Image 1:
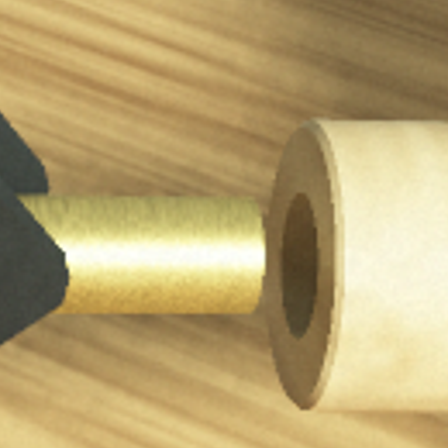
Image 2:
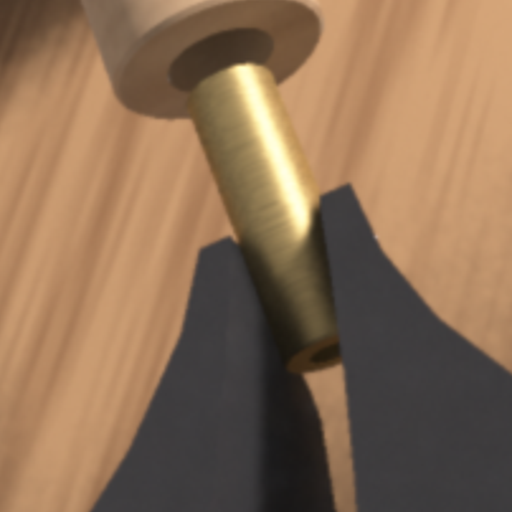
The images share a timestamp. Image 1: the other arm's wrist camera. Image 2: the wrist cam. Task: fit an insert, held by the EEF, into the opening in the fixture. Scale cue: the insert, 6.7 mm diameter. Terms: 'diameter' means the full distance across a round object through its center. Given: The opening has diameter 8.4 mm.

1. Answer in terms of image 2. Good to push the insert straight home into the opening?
Yes. It's lined up and straight, so push it straight in.
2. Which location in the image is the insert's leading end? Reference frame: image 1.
(249, 255)
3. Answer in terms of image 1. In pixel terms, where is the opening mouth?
(299, 265)
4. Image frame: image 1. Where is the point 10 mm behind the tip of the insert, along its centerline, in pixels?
(75, 254)
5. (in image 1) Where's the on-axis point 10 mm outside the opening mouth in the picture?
(125, 263)
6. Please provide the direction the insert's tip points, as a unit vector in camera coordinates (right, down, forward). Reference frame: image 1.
[1.00, 0.00, 0.08]
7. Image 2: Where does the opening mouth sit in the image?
(221, 61)
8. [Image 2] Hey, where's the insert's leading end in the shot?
(229, 91)
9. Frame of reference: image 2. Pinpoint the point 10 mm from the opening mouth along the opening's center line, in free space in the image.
(266, 175)
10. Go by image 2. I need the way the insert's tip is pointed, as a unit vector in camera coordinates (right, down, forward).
[-0.30, -0.81, 0.50]
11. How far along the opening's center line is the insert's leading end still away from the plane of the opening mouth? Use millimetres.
2.9 mm
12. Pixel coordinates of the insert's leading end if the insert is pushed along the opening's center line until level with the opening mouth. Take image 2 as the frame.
(216, 58)
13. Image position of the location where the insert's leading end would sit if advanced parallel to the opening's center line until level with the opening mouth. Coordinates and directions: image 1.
(299, 255)
